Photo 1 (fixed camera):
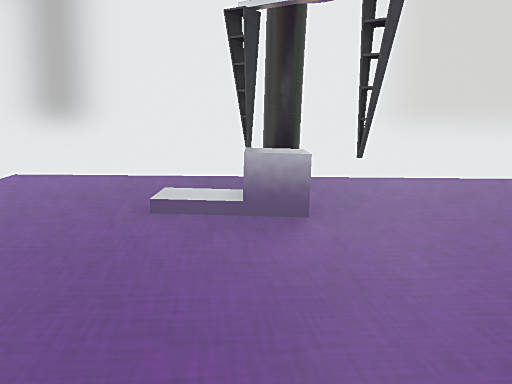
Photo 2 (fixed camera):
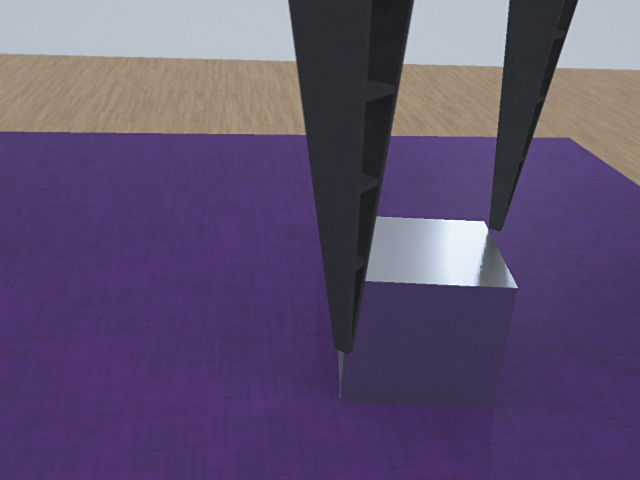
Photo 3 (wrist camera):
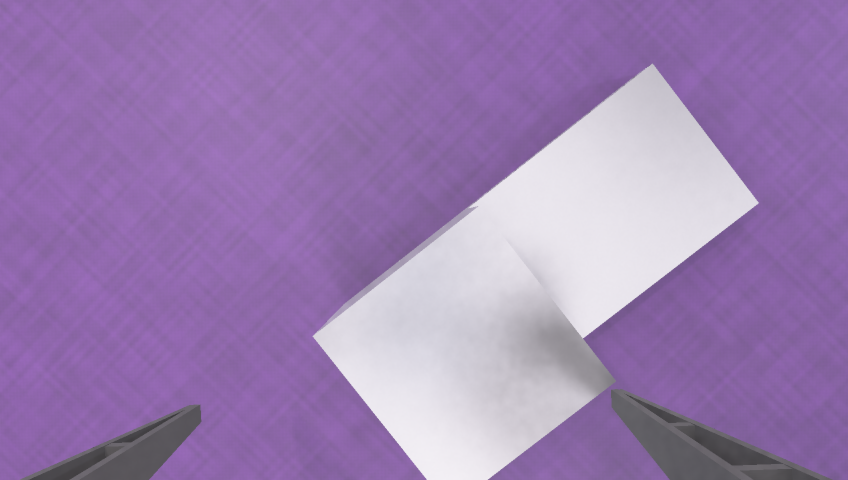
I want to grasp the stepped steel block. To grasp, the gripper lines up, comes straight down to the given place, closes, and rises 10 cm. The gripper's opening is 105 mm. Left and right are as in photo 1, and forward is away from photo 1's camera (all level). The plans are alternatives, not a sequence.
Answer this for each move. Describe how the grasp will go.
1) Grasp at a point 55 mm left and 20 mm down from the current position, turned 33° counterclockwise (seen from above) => A finger hits the stepped steel block on the way in.
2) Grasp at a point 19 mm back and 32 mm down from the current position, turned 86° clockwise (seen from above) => It slips out as the fingers close.
